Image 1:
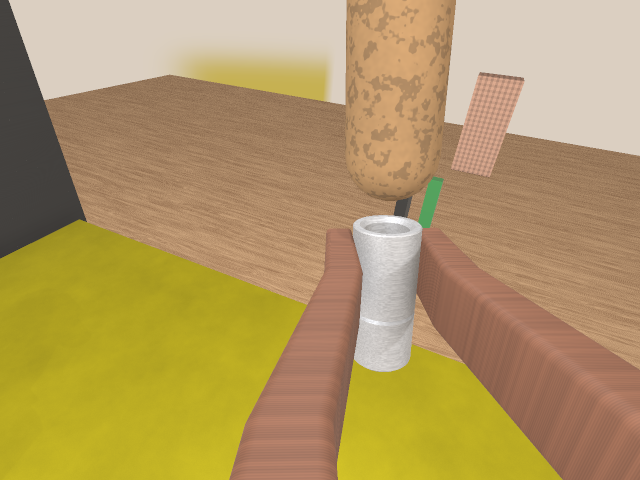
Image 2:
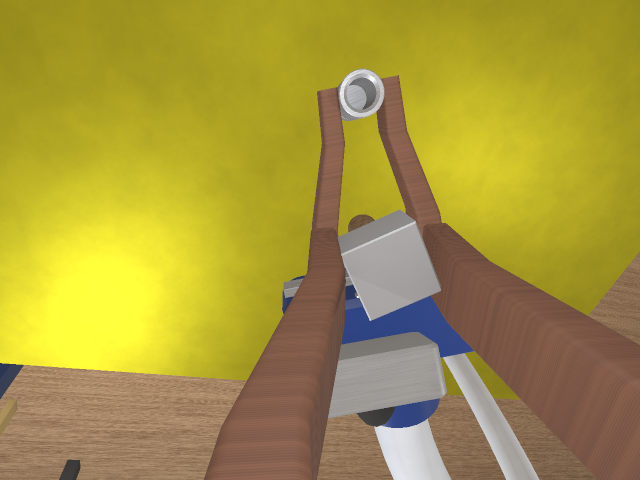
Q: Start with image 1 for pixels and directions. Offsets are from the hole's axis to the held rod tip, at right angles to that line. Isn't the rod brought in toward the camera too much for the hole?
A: Yes

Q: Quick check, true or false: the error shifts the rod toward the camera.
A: True
